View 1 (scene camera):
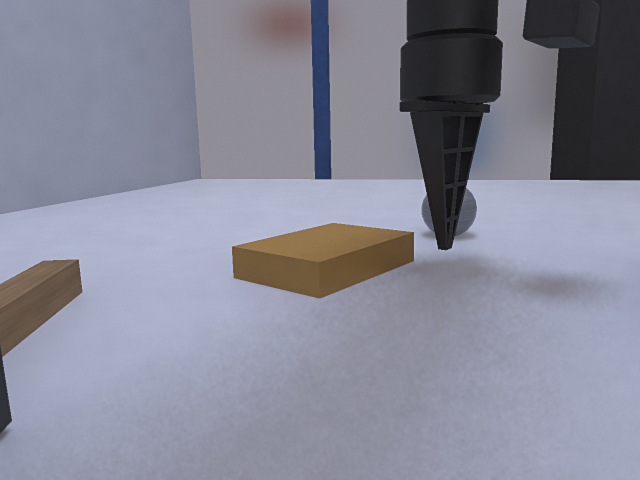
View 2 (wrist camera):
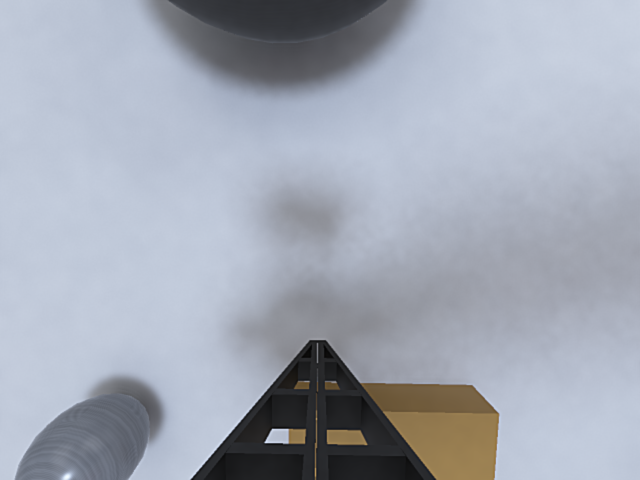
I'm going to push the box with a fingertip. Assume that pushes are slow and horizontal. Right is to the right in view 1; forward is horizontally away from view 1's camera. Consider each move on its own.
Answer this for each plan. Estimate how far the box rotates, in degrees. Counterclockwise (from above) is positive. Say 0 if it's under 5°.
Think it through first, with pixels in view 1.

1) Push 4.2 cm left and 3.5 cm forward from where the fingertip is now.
Center of mass: (327, 254)
Path: (445, 248) to (378, 239)
Looking along the push, its line passes 4.2 cm right of the center of mass.
Pushing on the right turns it counterclockwise.
Answer: 16

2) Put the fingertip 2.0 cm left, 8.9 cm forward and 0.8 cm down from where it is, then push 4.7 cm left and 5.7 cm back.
Center of mass: (327, 254)
Path: (397, 235) to (346, 251)
Looking along the push, its line passes 0.1 cm right of the center of mass.
That leaves almost no lever to turn it.
Answer: 0

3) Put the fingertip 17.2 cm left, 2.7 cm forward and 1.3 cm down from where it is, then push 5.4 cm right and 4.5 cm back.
Center of mass: (327, 254)
Path: (208, 262) to (275, 276)
Looking along the push, its line passes 4.7 cm right of the center of mass.
Pushing on the right turns it counterclockwise.
Answer: 23

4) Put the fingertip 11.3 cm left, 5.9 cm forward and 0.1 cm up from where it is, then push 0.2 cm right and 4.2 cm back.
Center of mass: (327, 254)
Path: (288, 234) to (288, 244)
Looking along the push, its line passes 2.8 cm right of the center of mass.
Pushing on the right turns it counterclockwise.
Answer: 17

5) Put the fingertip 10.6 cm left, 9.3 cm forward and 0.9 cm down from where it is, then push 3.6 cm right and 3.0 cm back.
Center of mass: (327, 254)
Path: (298, 237) to (341, 244)
Looking along the push, its line passes 4.6 cm left of the center of mass.
Pushing on the left turns it clockwise.
Answer: -13

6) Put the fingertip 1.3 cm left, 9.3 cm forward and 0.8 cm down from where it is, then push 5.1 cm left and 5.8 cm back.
Center of mass: (327, 254)
Path: (405, 235) to (351, 251)
The line of the push goes through the center of mass.
That leaves almost no lever to turn it.
Answer: 0

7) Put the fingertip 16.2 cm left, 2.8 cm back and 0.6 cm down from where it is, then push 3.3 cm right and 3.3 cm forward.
Center of mass: (327, 254)
Path: (206, 272) to (262, 259)
Looking along the push, its line passes 2.7 cm left of the center of mass.
Pushing on the left turns it clockwise.
Answer: -10

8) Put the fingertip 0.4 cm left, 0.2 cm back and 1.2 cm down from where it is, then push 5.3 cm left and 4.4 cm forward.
Center of mass: (327, 254)
Path: (440, 265) to (359, 253)
Looking along the push, its line passes 3.7 cm right of the center of mass.
Pushing on the right turns it counterclockwise.
Answer: 27
